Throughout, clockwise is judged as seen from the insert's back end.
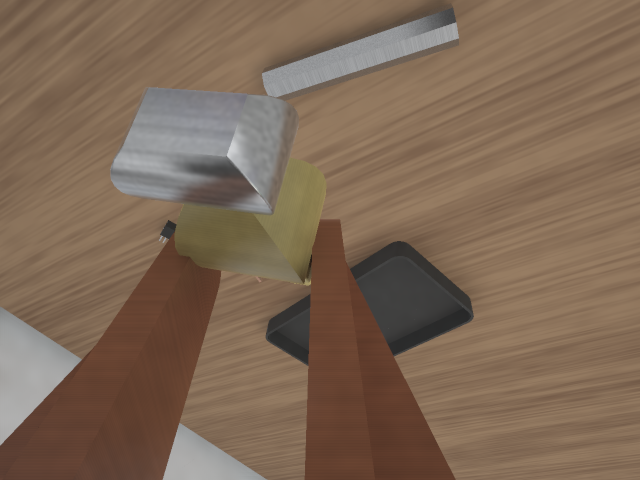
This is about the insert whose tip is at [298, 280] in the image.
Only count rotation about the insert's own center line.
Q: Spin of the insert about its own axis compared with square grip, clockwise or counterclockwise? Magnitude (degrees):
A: 13° clockwise

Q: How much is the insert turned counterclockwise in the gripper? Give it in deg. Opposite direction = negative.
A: -13
